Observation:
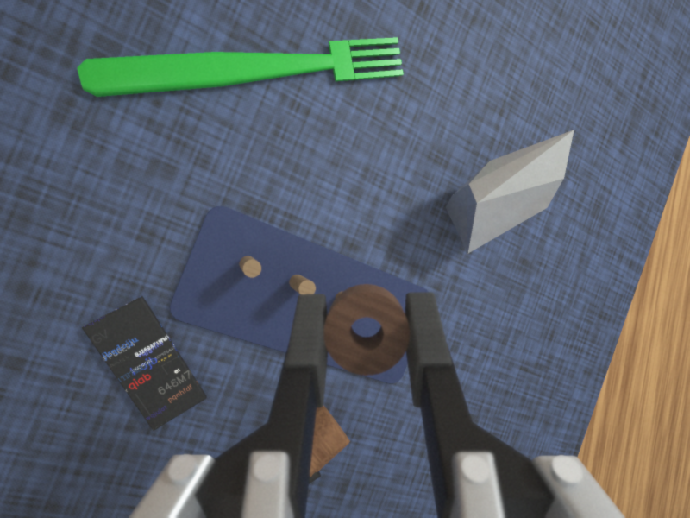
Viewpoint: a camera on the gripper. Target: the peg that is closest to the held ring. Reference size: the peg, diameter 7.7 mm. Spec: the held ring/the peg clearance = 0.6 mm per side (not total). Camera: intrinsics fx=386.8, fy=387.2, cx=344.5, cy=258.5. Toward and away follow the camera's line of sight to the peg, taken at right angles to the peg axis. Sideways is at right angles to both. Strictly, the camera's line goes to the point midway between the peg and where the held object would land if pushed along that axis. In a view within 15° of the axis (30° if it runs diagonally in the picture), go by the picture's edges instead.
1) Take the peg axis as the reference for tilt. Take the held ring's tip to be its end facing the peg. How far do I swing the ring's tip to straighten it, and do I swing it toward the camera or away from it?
17°, toward the camera
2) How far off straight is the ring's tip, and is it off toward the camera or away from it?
17°, away from the camera
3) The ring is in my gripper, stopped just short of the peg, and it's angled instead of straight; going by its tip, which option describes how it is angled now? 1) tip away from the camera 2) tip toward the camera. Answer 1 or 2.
1
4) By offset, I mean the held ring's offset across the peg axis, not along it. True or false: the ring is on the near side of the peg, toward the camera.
False
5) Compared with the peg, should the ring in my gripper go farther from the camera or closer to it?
It should go closer to the camera.
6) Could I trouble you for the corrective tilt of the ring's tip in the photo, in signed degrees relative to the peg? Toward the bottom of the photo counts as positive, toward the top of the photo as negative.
+13°
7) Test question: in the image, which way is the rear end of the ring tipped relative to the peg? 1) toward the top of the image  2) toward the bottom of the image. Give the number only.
2
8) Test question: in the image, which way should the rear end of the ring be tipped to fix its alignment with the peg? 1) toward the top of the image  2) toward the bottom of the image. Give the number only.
1
